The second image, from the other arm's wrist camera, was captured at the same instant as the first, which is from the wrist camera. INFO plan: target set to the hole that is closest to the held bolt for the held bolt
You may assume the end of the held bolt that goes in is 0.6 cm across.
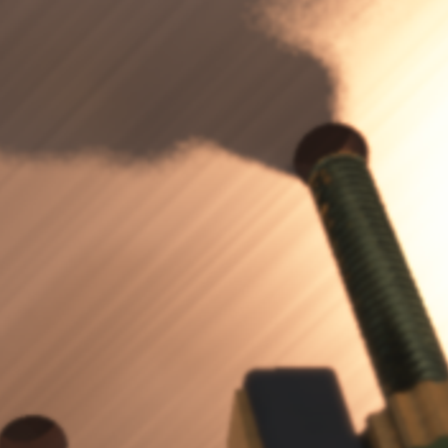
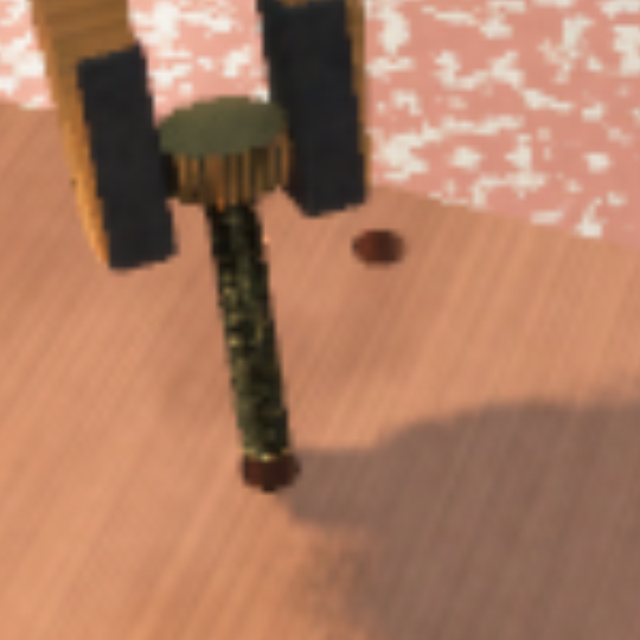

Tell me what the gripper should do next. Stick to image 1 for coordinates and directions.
Swing the held bolt's rear end 14° up in the image, pivoting on its leading end. Shift the held bolt 0.7 mm up in the image. Then push it straight in.
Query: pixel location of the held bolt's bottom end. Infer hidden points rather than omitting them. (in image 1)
(339, 177)
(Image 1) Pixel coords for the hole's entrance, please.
(332, 158)
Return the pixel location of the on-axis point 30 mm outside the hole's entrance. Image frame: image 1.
(422, 296)
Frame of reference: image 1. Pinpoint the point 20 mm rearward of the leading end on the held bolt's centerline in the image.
(392, 318)
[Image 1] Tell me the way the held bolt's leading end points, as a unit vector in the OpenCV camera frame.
[0.00, -0.60, 0.80]
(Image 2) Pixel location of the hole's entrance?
(269, 468)
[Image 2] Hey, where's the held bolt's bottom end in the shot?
(266, 447)
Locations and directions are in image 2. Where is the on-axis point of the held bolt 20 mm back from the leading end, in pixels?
(245, 300)
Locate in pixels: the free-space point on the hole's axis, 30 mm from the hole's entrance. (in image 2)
(263, 281)
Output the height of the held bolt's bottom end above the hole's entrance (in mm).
2.9
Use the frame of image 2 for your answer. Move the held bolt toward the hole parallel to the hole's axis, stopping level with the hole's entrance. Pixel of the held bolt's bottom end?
(266, 463)
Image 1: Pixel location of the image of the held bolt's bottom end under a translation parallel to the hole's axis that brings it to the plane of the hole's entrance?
(331, 165)
